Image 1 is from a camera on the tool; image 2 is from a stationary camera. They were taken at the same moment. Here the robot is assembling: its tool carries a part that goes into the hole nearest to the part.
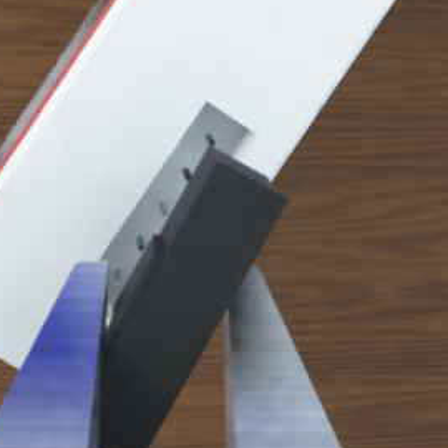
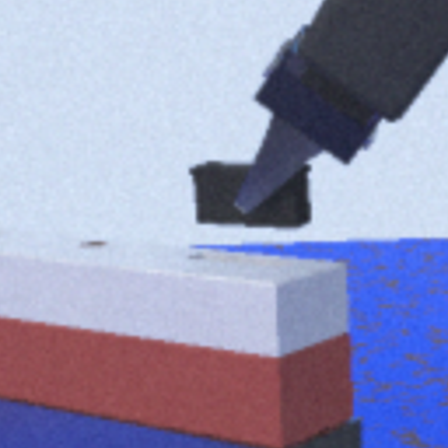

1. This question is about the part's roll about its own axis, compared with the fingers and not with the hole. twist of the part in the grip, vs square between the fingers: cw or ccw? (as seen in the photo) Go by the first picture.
cw
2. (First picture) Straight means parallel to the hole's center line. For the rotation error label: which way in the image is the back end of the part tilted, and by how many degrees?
Left, 3°
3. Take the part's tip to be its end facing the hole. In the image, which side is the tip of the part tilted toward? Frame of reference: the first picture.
Right
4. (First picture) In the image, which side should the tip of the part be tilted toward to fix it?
Left
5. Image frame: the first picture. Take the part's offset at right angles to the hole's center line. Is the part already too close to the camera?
No
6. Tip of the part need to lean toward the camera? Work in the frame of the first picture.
Yes
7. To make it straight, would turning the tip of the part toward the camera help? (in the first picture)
Yes
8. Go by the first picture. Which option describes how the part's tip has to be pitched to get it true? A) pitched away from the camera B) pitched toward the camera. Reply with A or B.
B
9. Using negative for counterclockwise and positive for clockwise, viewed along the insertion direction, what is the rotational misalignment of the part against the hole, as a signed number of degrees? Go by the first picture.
-5°
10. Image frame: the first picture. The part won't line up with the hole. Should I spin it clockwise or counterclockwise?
Spin it 5° clockwise.
